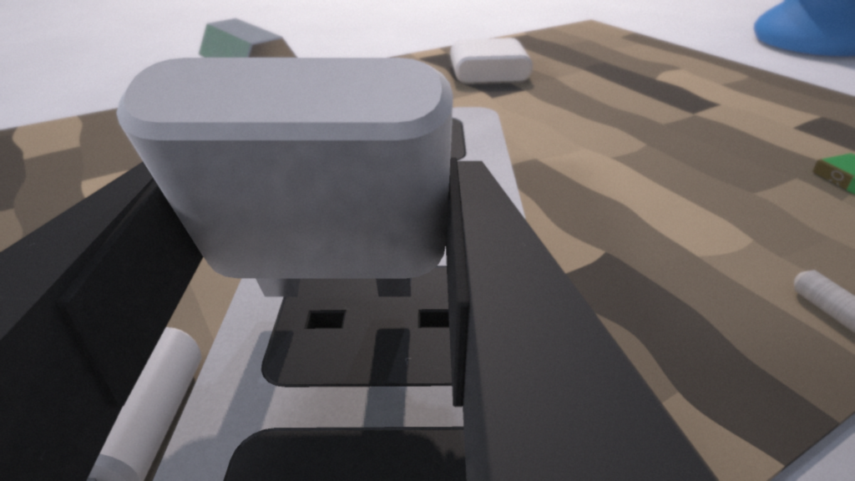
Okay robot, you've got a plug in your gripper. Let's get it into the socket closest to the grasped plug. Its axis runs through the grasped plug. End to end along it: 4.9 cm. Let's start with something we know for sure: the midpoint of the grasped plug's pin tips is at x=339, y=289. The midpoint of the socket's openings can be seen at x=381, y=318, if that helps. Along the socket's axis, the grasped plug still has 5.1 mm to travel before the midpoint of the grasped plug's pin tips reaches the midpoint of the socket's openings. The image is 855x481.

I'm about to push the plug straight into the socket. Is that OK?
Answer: Not yet. Swing the plug's rear end 3° to the right and 20° away from the viewer, pivoting on its lower end. Move the plug 7.5 mm to the right and 4.5 mm toward the viewer. Then slide it straight in.

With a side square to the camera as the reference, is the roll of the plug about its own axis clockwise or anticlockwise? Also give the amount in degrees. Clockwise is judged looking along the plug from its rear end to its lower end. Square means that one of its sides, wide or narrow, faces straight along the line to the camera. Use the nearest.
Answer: clockwise, 18°
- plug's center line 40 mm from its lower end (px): x=299, y=144
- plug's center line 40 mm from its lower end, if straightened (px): x=311, y=90
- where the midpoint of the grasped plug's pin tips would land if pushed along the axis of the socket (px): x=342, y=308
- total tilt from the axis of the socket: 20°
